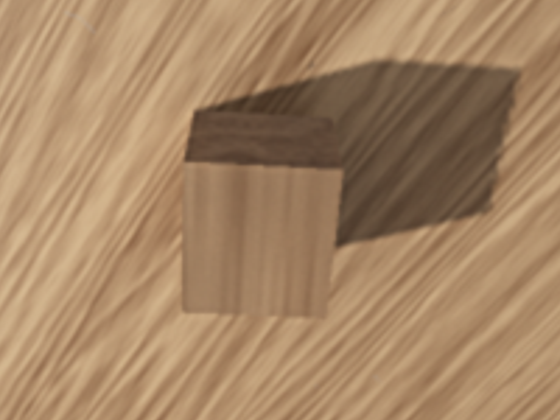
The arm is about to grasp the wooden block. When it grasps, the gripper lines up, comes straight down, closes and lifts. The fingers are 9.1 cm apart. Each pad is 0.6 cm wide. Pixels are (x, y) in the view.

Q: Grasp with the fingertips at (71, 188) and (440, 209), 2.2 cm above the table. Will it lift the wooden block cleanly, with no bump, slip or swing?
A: Yes.
